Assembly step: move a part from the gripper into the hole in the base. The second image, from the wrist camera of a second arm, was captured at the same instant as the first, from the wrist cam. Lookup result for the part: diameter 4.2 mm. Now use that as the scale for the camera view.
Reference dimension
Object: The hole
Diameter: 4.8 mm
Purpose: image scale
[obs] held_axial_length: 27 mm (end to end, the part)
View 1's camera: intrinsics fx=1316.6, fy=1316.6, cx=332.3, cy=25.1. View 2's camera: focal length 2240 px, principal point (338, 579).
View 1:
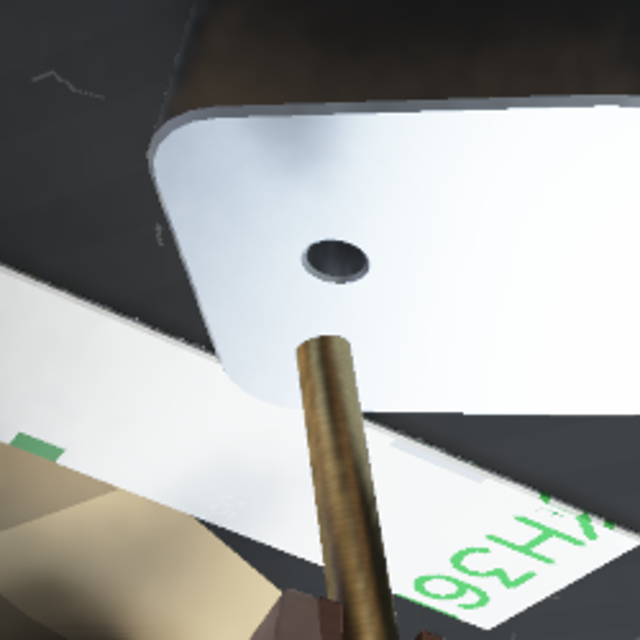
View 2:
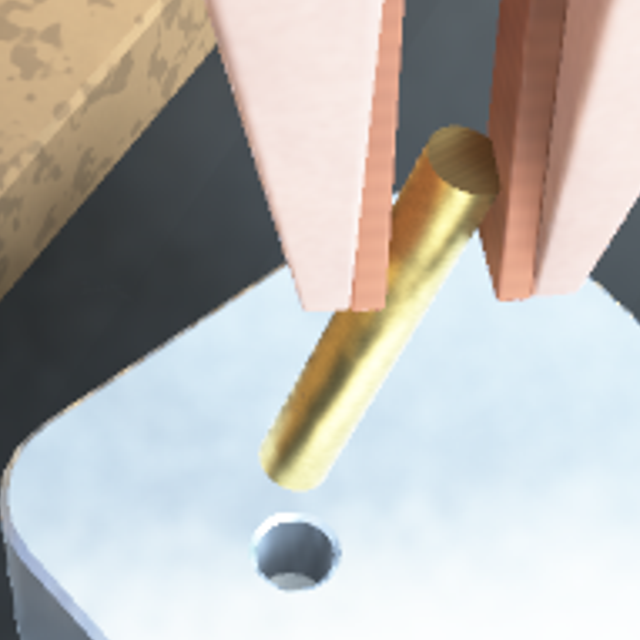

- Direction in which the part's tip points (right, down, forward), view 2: [-0.33, 0.49, 0.81]
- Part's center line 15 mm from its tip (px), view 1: (353, 550)
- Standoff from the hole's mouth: 9.0 mm
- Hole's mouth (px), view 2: (295, 551)
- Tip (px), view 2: (293, 460)
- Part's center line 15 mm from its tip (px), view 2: (382, 307)
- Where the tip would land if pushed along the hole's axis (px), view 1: (336, 253)

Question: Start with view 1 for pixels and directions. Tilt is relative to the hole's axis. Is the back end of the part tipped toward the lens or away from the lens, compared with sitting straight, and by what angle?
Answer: Away from the lens, 4.9°

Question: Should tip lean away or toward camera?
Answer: away
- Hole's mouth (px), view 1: (335, 262)
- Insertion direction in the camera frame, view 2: [-0.06, 0.48, 0.88]
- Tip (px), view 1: (323, 349)

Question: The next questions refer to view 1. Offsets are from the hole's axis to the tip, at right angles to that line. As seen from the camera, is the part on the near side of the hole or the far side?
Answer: near
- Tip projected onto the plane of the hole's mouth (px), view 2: (287, 537)
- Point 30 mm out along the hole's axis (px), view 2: (320, 255)
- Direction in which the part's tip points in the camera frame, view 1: [-0.14, -0.73, 0.66]

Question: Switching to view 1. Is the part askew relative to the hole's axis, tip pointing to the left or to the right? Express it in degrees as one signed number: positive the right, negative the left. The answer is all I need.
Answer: -15.1

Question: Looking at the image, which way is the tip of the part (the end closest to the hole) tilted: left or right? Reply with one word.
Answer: left
